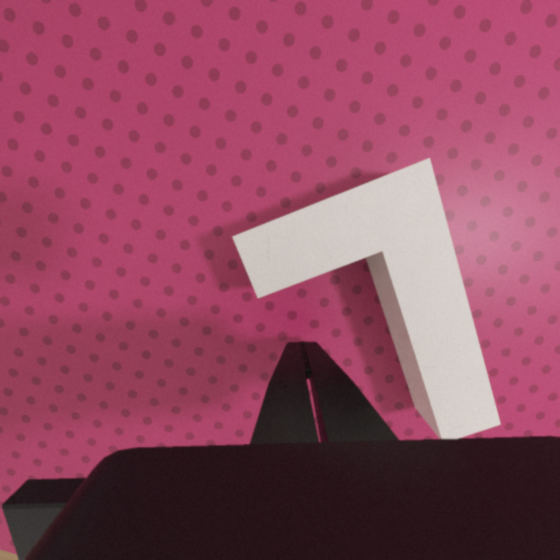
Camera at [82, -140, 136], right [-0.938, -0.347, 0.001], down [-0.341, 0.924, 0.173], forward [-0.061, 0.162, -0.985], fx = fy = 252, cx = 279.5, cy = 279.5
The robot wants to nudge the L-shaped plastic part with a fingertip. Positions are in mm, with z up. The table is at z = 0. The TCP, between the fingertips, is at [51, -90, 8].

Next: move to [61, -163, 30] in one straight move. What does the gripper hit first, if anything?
The L-shaped plastic part

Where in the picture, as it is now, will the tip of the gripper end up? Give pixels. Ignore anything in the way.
[348, 200]
